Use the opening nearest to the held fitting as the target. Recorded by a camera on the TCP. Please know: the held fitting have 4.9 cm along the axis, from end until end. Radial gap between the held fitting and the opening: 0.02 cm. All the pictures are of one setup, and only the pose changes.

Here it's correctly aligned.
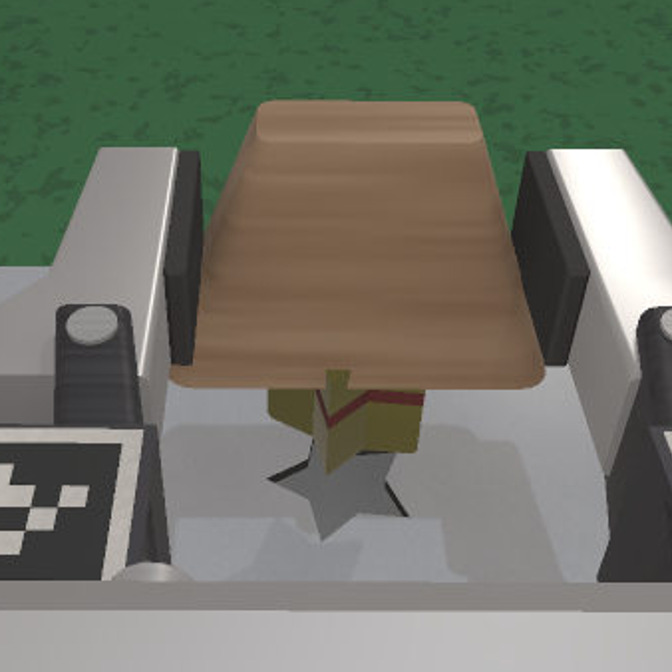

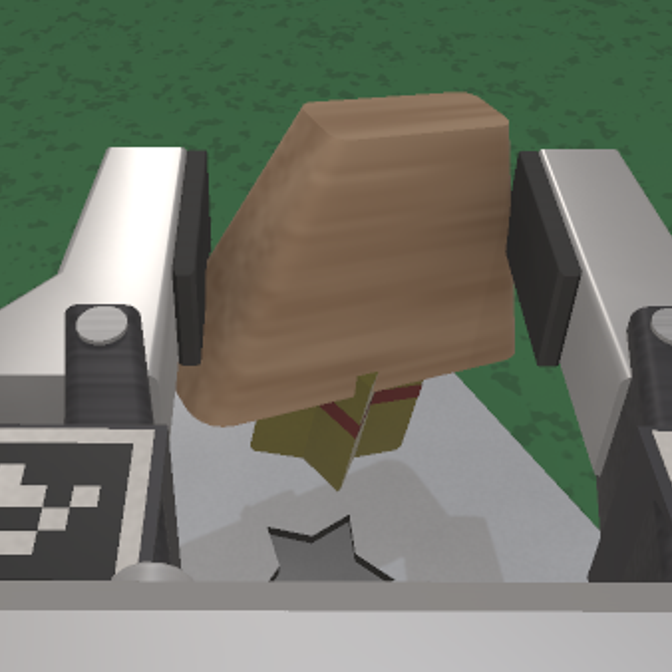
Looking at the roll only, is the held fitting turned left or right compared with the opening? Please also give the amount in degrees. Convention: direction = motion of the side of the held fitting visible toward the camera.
0°

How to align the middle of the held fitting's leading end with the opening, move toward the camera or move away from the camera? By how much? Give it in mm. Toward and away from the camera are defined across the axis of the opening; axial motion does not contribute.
Toward, 1.9 mm
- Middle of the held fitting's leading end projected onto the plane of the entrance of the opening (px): (314, 559)

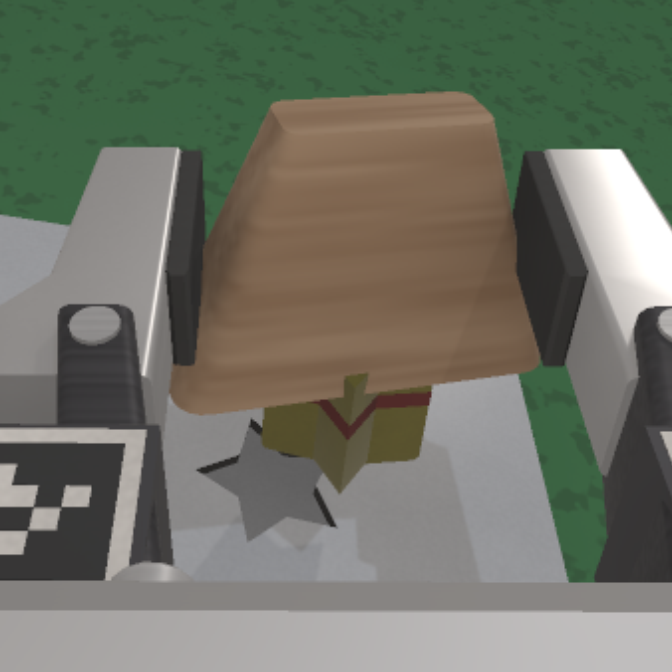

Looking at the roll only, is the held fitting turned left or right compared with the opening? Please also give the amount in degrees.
Right, 14°
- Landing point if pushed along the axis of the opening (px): (317, 493)

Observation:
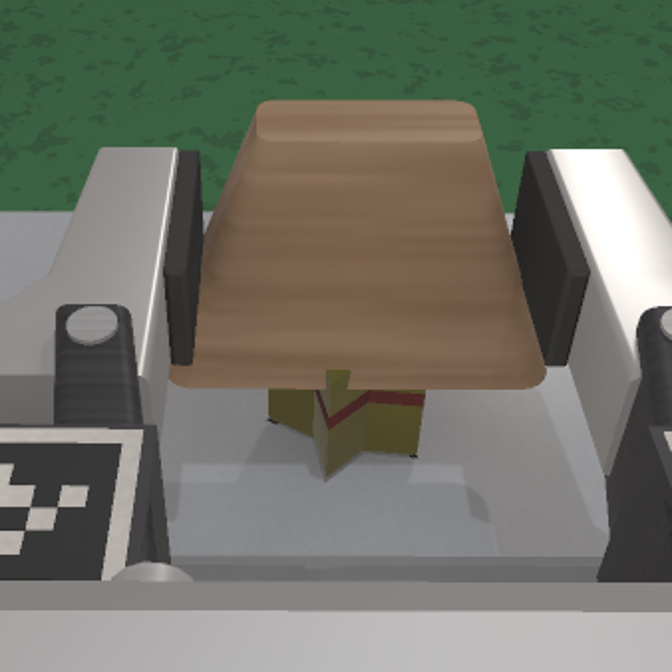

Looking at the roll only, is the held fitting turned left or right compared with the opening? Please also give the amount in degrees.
0°

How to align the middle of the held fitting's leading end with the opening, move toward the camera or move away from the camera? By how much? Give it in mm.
Away, 0.1 mm
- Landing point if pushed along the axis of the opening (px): (347, 420)

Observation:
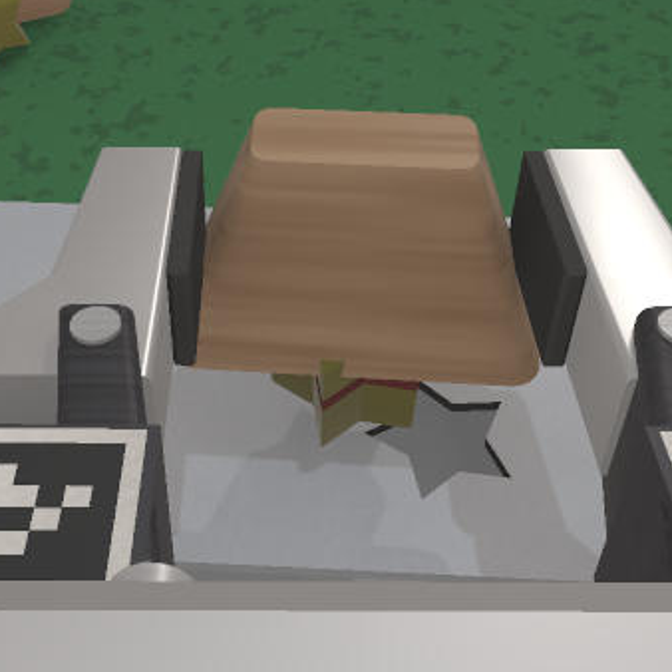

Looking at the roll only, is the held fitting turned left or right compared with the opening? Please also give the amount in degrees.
Left, 1°

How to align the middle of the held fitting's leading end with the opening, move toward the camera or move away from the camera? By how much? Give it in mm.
Toward, 1.3 mm
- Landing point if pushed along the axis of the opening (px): (346, 414)

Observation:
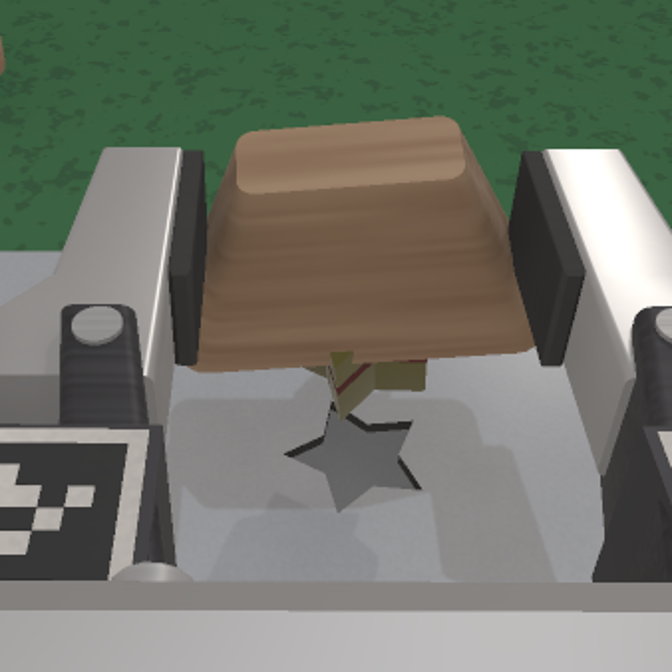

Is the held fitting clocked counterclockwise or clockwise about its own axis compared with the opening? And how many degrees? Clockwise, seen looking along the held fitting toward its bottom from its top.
Counterclockwise, 1°

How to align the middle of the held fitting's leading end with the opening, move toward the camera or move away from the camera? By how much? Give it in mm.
Toward, 5.8 mm
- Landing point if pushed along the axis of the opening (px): (353, 425)

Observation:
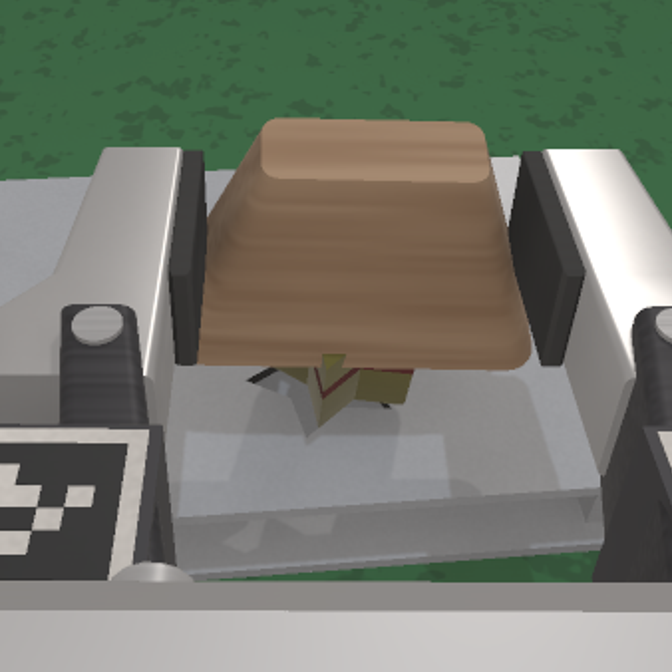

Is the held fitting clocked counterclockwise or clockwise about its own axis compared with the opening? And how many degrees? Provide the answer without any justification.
Clockwise, 5°

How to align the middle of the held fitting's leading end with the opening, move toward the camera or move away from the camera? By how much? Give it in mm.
Toward, 0.6 mm
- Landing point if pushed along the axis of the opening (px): (339, 374)

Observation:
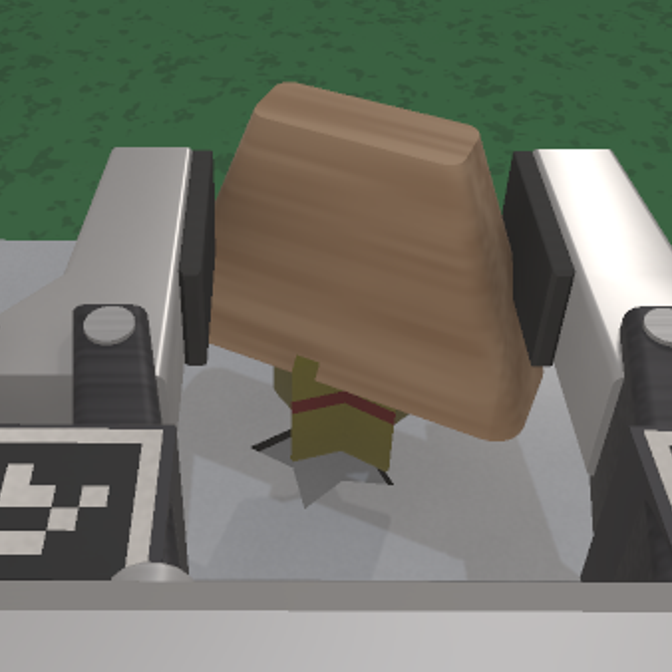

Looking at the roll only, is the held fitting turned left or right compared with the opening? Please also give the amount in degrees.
Left, 26°

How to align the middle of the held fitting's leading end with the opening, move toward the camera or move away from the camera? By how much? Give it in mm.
Away, 2.2 mm
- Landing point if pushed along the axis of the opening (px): (341, 460)
